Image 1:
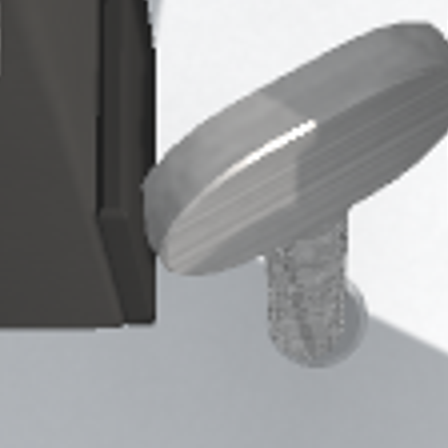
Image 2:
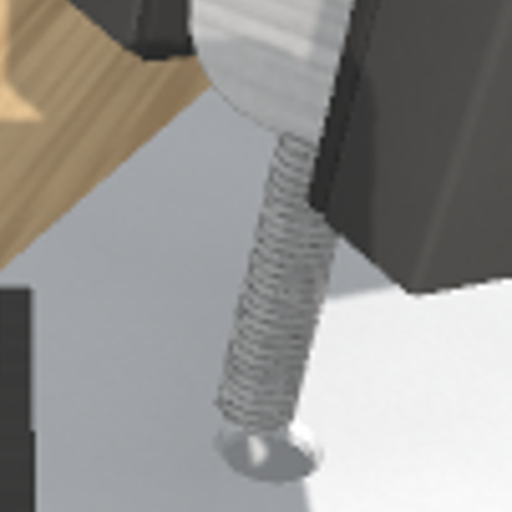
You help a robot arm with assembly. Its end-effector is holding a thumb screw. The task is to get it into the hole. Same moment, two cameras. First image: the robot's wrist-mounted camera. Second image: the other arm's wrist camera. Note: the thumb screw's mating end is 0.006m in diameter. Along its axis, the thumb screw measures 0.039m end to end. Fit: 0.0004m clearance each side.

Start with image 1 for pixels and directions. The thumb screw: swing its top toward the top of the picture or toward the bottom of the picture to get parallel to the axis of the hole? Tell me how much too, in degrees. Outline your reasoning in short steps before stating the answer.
Tip at (306, 323)
30 mm back along its center line: (304, 160)
If it were straight, that would be at (299, 214)
The difference has a component of 54.5 px toward the top of the picture
At about 15.62 px/mm, that's 54.5 / 15.62 = 3.5 mm
Its top leans asin(3.5 / 30) = 7° that way, so its tip points toward the bottom of the picture
Final answer: Down, 7°
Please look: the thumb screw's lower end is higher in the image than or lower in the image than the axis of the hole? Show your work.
Tip at (306, 323), hole at (316, 317)
Gap along the axis ≈ 3.3 mm
Pushed straight in, it lands at (307, 332)
Its miss has a component of 15.2 px toward the bottom of the picture
Scale that way ≈ 12.37 px/mm
Offset = 15.2 / 12.37 = 1.2 mm
Final answer: Lower
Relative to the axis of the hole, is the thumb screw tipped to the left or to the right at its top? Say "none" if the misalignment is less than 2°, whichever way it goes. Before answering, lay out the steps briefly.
Tip at (306, 323)
30 mm back along its center line: (304, 160)
If it were straight, that would be at (299, 214)
The difference has a component of 5.1 px to the right
At about 15.94 px/mm, that's 5.1 / 15.94 = 0.3 mm
Its top leans asin(0.3 / 30) = 1° that way, so its tip points to the left
Final answer: none
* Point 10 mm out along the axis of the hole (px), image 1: (315, 286)
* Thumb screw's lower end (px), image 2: (254, 411)
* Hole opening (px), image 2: (269, 447)
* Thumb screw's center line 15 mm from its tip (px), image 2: (296, 238)
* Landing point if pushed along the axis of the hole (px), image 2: (250, 446)
